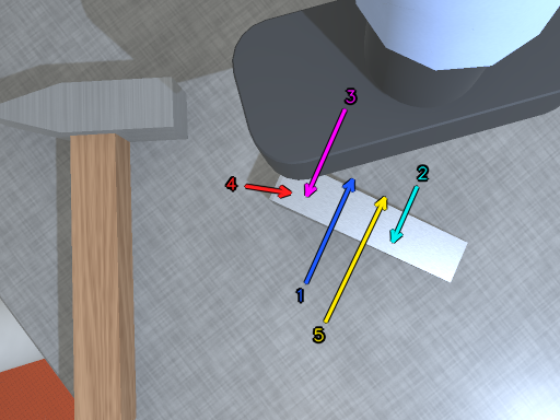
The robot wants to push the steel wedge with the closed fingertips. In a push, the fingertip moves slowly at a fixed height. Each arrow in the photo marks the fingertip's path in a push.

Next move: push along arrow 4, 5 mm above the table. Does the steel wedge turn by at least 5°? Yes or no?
No
